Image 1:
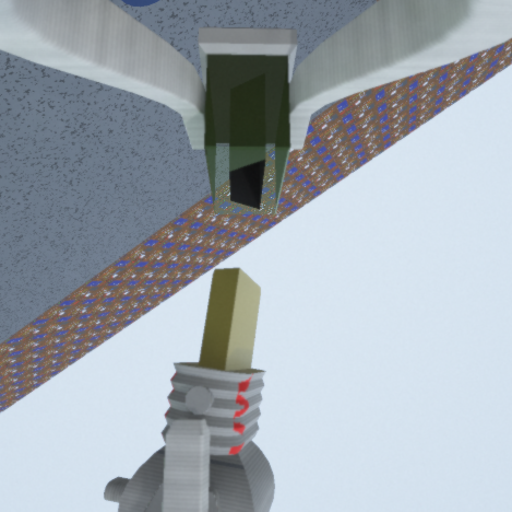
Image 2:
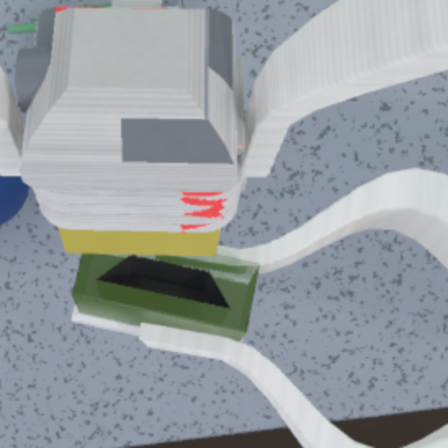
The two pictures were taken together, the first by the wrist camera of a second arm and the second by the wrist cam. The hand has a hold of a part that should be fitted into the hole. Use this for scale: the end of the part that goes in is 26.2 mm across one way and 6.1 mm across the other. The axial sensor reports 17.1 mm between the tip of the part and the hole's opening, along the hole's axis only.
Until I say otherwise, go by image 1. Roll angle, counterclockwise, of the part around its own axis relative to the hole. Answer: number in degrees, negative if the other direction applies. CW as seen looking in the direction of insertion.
+11

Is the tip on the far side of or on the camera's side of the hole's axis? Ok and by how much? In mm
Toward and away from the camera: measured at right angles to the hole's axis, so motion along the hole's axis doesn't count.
5 mm to the far side

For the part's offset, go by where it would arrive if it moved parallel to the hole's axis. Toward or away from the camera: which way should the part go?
Toward the camera

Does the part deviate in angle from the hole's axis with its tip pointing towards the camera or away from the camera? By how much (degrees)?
3° towards

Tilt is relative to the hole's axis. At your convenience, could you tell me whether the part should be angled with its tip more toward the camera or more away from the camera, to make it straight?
Away

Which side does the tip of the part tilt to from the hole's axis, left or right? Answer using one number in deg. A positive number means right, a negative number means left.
+8

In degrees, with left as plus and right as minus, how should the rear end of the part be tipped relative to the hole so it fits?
-8°

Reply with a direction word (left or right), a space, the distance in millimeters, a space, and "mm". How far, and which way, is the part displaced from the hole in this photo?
left 2 mm

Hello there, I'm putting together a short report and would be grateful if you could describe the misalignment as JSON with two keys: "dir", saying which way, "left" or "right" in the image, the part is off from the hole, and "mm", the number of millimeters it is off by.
{"dir": "left", "mm": 2}
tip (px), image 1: [237, 276]
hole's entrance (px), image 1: [246, 187]
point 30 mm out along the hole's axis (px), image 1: [245, 341]
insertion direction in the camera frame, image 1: [0.00, -0.95, 0.31]
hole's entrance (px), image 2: [166, 278]
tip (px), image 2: [141, 239]
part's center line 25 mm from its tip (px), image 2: [136, 165]
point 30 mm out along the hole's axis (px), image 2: [172, 232]
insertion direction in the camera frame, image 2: [-0.02, 0.24, 0.97]
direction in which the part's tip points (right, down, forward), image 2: [0.01, 0.37, 0.93]
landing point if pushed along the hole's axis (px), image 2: [141, 265]
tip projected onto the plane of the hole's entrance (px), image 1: [238, 196]

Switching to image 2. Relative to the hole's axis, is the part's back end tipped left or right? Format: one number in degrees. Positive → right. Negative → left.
-2

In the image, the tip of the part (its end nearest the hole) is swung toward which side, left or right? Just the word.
right
